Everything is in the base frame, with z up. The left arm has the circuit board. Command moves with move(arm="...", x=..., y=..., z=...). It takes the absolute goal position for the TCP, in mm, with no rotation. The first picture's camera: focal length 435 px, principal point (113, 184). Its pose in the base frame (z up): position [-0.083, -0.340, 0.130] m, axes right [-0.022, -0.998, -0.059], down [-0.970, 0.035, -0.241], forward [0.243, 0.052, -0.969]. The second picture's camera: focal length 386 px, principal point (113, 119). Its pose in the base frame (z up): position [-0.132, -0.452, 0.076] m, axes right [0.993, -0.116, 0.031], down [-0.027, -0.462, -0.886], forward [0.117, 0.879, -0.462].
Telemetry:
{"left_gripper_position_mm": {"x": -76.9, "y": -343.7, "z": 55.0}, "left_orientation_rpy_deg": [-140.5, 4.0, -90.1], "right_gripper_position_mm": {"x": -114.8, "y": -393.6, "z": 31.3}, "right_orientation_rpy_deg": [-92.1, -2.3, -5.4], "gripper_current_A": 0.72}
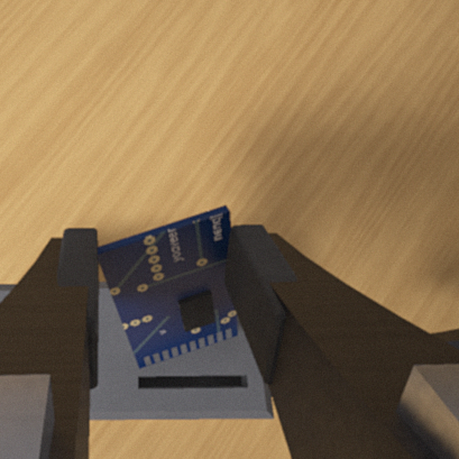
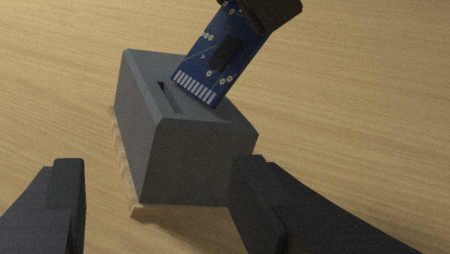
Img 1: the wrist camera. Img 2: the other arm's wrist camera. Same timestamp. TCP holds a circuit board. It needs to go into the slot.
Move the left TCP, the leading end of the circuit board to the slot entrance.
move(arm="left", x=-83.5, y=-344.4, z=54.4)
